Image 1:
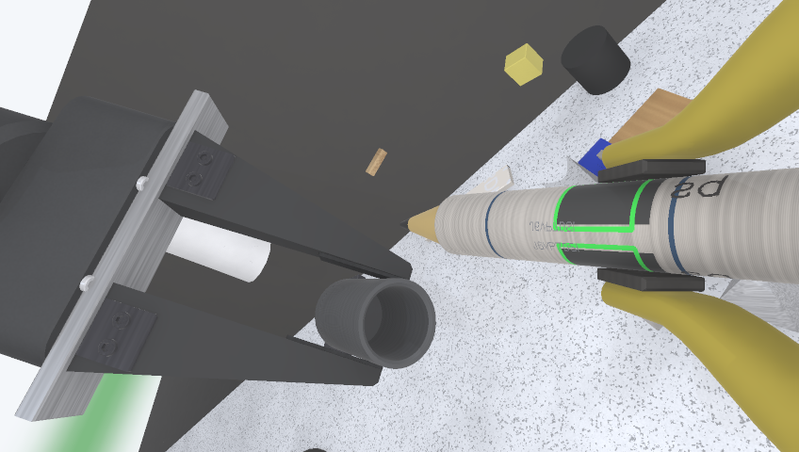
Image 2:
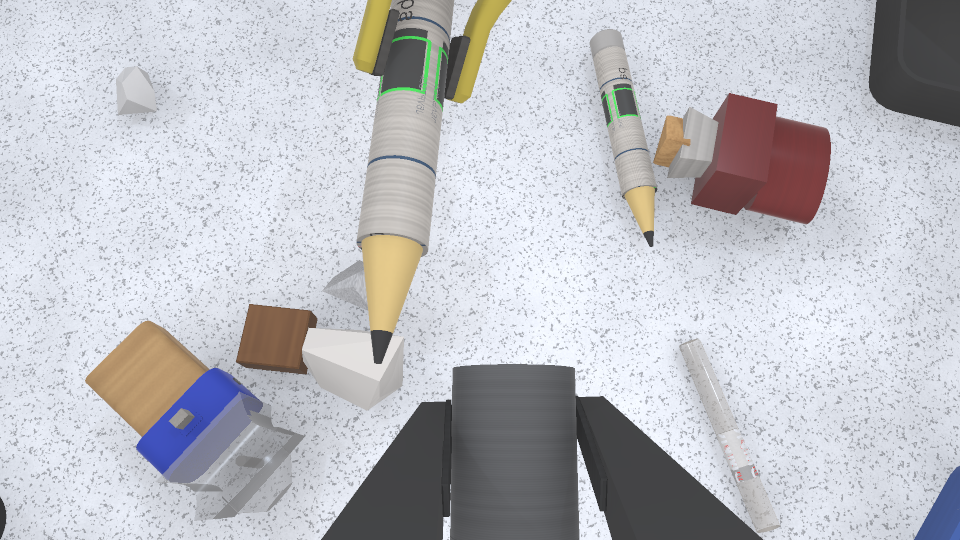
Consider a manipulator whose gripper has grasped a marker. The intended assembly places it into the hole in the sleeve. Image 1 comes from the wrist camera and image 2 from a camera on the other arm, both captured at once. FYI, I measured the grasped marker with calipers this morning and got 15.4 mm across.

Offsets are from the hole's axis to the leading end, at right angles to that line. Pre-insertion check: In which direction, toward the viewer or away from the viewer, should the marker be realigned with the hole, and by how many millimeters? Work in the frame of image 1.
Toward the viewer, 1.8 mm

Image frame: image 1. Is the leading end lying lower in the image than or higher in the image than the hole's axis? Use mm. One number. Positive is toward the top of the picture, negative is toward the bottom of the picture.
29.6

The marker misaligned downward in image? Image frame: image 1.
No

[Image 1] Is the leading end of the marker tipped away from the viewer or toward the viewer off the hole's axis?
Toward
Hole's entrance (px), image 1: [399, 323]
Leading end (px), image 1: [401, 224]
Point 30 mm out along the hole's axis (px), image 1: [460, 333]
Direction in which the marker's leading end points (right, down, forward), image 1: [-0.57, -0.01, 0.82]
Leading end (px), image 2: [377, 363]
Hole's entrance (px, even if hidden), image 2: [513, 368]
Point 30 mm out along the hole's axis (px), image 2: [512, 235]
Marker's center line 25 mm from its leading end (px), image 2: [392, 248]
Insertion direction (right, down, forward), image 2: [0.00, 0.98, -0.22]
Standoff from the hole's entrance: 0.3 mm
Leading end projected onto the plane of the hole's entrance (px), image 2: [377, 364]
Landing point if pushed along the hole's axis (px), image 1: [401, 224]
